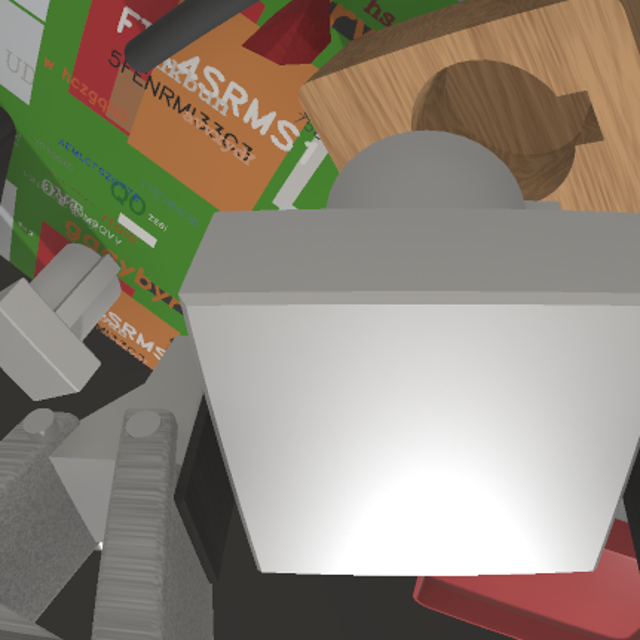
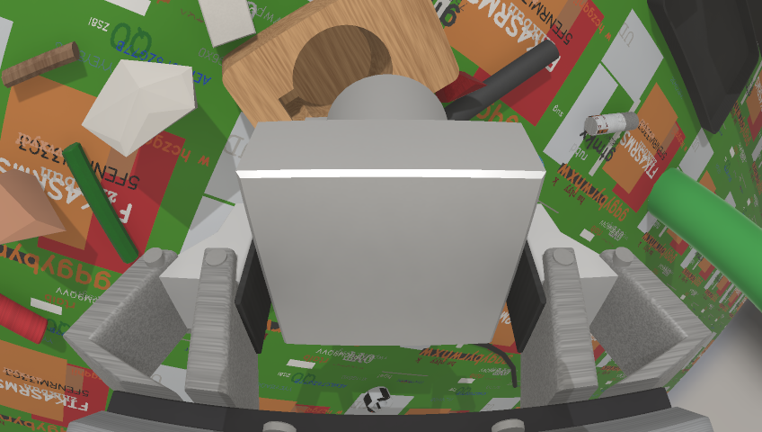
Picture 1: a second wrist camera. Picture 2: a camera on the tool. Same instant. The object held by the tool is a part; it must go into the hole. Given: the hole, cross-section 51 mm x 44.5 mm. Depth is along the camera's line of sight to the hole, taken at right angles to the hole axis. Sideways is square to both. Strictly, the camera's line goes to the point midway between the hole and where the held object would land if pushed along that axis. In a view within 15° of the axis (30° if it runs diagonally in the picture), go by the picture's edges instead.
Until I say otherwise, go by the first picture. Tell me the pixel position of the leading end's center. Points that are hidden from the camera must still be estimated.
(425, 219)
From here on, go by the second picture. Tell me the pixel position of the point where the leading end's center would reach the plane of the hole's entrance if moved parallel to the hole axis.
(347, 90)
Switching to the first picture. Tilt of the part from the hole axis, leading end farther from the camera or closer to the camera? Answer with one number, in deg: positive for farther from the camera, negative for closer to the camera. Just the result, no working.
15.0
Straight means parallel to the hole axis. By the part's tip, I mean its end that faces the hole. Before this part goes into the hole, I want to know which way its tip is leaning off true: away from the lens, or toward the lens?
Away from the lens
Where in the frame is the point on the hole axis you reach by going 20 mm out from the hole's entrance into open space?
(469, 177)
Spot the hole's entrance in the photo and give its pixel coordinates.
(491, 137)
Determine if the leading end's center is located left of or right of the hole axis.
Left
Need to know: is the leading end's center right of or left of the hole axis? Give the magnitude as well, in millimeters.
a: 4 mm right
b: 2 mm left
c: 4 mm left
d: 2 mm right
c
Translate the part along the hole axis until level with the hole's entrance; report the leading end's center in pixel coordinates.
(488, 114)
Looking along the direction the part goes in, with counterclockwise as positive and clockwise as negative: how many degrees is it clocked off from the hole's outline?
-24.9°
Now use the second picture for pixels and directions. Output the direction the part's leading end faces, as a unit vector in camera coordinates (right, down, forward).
[0.00, -0.66, 0.75]
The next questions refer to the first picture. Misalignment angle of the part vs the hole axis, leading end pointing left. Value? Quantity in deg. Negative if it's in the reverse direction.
15.5
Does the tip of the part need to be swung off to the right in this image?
Yes.
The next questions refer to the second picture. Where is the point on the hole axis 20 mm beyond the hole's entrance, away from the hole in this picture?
(358, 88)
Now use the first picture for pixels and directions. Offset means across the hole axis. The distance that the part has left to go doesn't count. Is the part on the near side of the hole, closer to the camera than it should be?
Yes
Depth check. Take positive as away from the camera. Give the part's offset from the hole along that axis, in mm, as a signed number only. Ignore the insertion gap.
-6
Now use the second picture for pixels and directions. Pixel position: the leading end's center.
(386, 129)
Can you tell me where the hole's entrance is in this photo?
(344, 76)
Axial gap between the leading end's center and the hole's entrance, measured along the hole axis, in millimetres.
48 mm
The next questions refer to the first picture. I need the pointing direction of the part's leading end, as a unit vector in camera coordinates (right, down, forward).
[0.00, -0.66, 0.75]
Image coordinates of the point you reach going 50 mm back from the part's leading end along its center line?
(429, 389)
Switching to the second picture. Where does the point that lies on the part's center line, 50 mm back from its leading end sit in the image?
(389, 231)
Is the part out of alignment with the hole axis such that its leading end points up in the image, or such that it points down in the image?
Up
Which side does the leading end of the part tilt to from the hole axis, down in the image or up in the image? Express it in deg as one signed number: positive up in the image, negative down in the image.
7.6
